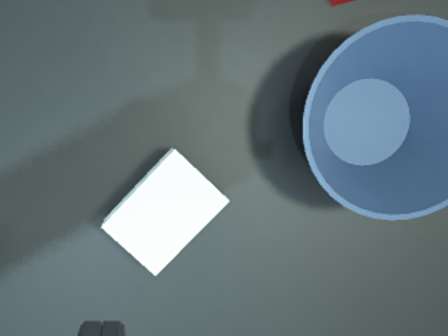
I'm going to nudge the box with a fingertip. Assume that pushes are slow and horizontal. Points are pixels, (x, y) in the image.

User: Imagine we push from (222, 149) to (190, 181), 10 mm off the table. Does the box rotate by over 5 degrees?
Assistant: No.
